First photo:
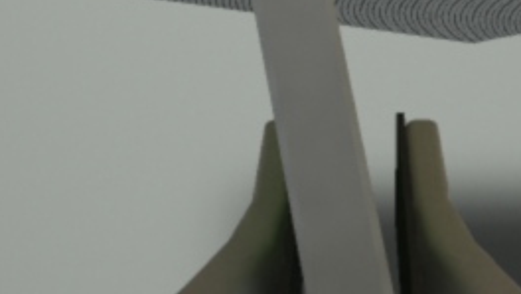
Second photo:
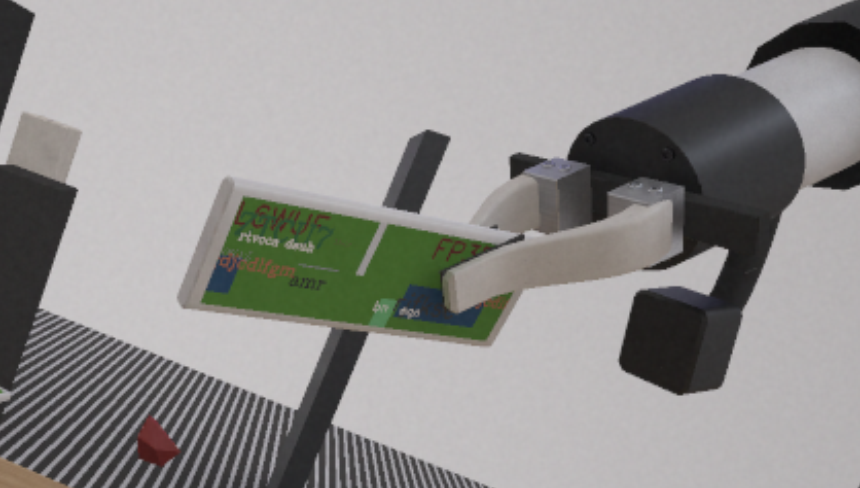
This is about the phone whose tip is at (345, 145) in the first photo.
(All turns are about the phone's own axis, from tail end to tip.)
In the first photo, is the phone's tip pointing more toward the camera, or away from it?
away
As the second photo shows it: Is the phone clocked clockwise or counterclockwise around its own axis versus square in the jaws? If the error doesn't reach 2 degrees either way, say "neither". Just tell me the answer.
clockwise
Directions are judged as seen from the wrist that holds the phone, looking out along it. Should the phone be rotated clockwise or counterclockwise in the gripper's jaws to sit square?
clockwise
